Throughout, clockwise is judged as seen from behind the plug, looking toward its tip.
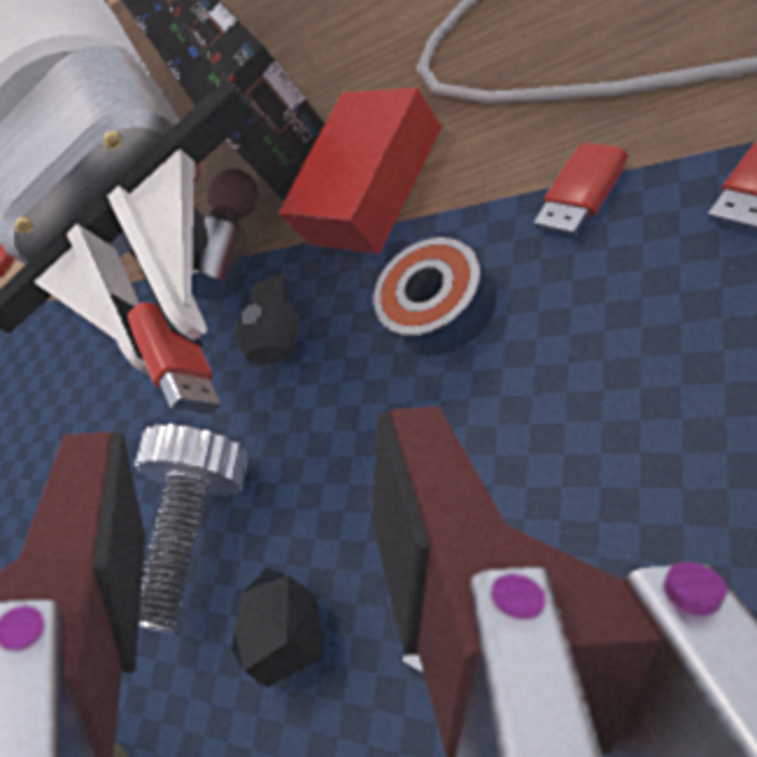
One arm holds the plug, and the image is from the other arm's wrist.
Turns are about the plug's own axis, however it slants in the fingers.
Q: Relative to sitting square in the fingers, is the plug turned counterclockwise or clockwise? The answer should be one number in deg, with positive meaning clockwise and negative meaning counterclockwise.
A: +14
